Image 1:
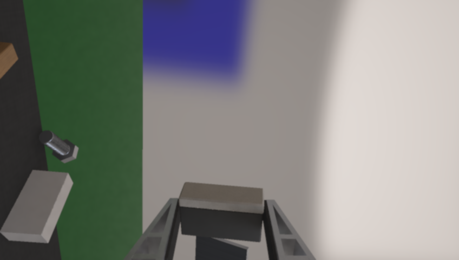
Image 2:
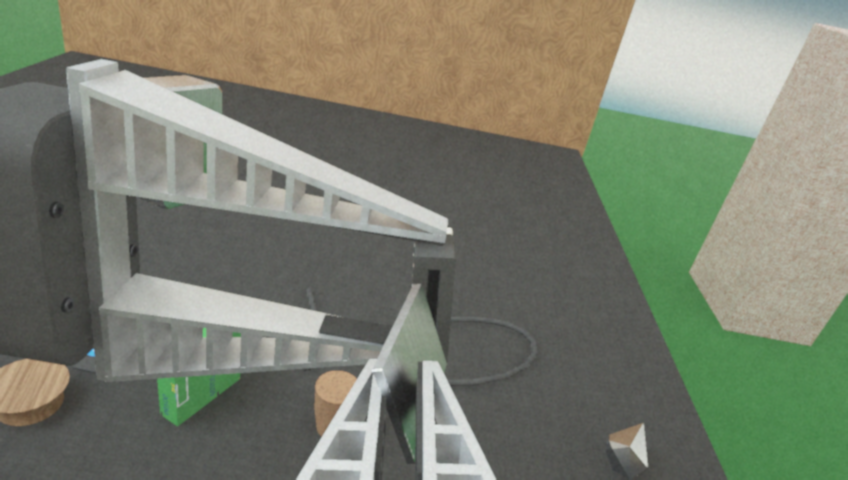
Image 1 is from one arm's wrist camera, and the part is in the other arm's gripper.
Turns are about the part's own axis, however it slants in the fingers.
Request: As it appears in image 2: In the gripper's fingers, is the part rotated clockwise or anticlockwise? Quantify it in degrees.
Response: Anticlockwise, 19°
